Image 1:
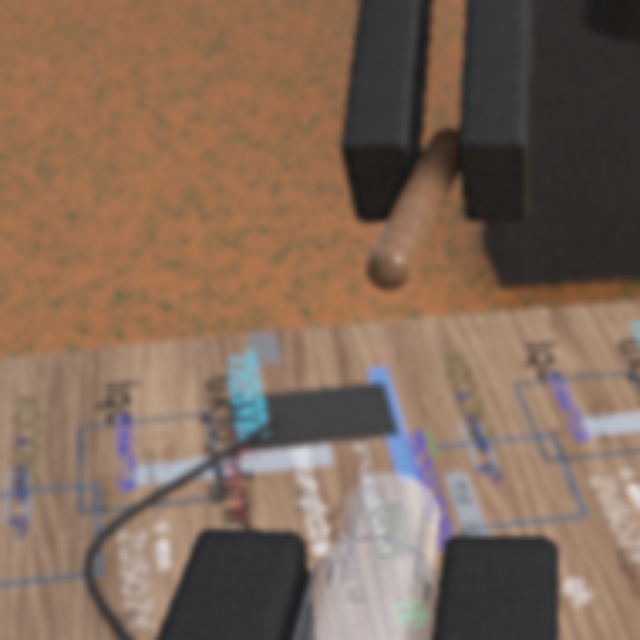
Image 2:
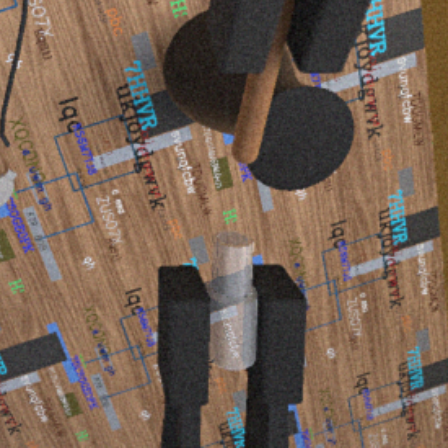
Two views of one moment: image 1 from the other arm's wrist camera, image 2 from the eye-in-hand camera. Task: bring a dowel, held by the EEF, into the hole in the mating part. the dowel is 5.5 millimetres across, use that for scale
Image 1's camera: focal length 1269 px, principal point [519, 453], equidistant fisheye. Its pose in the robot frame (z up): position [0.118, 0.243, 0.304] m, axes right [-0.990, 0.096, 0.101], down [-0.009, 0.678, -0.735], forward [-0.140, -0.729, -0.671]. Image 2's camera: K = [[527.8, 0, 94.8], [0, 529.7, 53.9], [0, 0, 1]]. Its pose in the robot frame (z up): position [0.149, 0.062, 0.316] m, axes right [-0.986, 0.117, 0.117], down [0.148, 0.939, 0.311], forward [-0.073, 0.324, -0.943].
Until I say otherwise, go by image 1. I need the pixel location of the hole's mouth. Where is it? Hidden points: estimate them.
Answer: [391, 513]

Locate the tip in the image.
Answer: [382, 280]

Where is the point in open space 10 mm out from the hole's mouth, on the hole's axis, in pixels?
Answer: [401, 463]

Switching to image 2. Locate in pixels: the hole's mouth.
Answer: [232, 238]

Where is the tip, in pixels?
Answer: [241, 162]

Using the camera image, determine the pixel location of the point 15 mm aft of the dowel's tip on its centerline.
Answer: [257, 96]

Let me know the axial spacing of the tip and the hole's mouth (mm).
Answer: 24 mm

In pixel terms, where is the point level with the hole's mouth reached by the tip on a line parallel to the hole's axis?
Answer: [238, 271]

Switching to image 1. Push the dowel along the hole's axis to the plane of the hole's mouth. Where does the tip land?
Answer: [353, 375]

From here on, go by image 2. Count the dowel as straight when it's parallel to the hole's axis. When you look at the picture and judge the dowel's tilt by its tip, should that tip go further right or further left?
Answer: The tip should go further right.

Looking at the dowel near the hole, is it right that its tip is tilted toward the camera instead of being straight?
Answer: No

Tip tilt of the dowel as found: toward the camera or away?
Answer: As found, the tip is tilted 6.5° away from the camera.

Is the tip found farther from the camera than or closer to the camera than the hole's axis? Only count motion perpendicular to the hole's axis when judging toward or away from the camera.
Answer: closer

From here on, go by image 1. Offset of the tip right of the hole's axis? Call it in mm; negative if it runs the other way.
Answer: -7

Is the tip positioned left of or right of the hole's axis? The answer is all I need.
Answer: left
